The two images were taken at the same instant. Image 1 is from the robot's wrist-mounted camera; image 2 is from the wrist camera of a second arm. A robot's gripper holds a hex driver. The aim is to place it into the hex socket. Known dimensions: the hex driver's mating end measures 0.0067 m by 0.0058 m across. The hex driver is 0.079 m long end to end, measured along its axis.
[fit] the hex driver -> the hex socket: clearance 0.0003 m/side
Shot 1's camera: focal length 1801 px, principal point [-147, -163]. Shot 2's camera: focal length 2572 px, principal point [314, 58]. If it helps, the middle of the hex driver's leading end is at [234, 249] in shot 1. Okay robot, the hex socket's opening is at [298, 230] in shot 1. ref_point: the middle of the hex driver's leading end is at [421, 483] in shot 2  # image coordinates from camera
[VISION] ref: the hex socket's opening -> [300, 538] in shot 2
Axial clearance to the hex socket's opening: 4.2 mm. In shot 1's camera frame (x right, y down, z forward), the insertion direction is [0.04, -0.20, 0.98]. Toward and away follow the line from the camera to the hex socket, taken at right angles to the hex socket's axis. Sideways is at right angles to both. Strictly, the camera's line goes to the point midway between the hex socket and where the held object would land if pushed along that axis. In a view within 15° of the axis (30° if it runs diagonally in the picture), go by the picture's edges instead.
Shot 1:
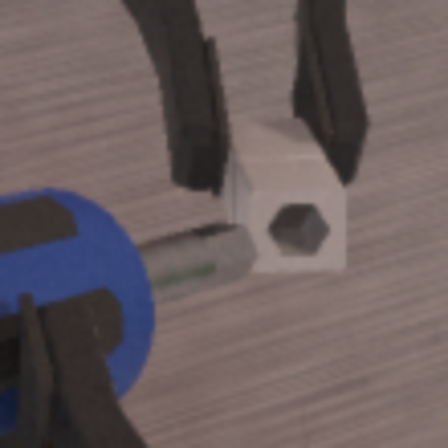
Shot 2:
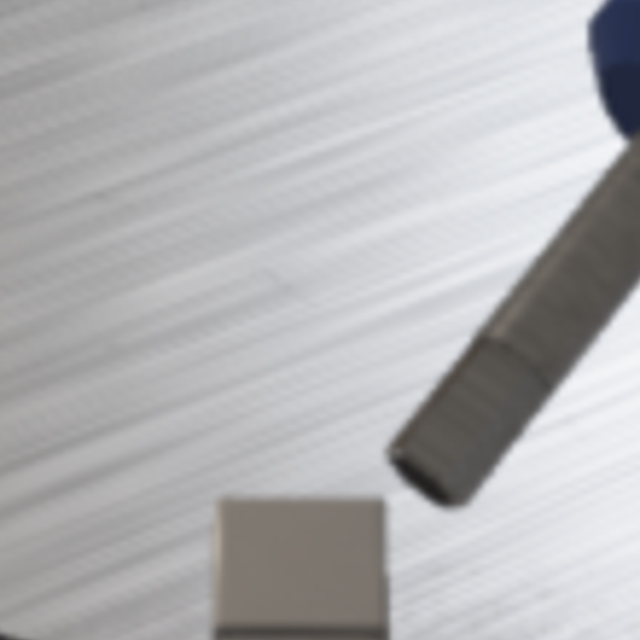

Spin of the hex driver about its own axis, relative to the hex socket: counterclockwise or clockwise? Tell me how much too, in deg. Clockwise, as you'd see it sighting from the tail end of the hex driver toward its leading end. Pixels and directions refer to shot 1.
clockwise, 0.3°
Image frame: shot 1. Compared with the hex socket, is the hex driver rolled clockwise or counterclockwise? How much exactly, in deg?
clockwise, 0.3°
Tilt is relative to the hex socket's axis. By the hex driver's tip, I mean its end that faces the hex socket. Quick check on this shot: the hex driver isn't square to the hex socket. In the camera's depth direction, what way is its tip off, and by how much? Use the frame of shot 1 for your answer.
Away from the camera, 28.9°
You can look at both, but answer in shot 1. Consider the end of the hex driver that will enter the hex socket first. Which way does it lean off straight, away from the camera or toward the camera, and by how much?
Away from the camera, 28.9°
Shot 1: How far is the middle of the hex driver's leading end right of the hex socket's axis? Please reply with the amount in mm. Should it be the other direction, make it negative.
-7.4
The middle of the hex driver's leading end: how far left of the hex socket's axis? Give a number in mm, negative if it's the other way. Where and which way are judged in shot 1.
7.4
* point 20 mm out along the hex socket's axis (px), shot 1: [337, 310]
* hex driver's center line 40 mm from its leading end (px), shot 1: [23, 310]
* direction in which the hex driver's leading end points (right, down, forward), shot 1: [0.66, 0.03, 0.75]
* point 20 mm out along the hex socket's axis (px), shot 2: [300, 287]
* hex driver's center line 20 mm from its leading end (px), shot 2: [597, 258]
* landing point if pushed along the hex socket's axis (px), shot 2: [423, 539]
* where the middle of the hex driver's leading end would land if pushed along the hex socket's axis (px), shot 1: [227, 233]
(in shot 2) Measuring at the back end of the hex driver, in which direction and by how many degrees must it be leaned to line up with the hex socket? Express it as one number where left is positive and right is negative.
+38.6°
